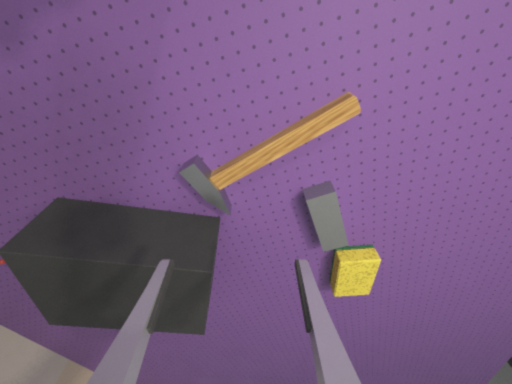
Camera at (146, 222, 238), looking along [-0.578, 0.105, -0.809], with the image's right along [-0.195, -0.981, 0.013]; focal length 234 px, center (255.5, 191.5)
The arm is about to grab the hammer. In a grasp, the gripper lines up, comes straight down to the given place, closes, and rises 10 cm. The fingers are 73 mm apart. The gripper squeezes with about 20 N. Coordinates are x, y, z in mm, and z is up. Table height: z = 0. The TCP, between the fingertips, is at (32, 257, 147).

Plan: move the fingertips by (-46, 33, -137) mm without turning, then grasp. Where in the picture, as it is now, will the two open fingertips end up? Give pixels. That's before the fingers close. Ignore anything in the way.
(194, 194) and (254, 195)

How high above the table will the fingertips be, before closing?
10 mm

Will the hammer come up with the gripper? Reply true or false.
true

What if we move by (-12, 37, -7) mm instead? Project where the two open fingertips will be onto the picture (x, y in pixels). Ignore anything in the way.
(132, 271) and (240, 271)

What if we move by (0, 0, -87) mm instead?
(200, 181) and (280, 182)
